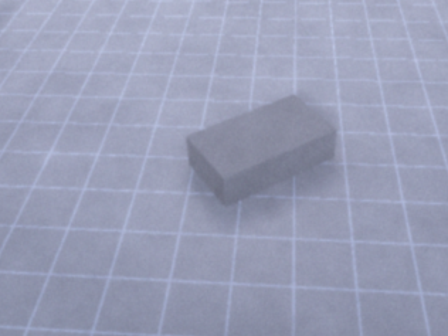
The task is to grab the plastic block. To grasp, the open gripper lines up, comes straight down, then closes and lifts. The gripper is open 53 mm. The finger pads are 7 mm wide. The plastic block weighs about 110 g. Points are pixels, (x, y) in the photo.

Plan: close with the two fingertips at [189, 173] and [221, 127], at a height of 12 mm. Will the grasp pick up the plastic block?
No.
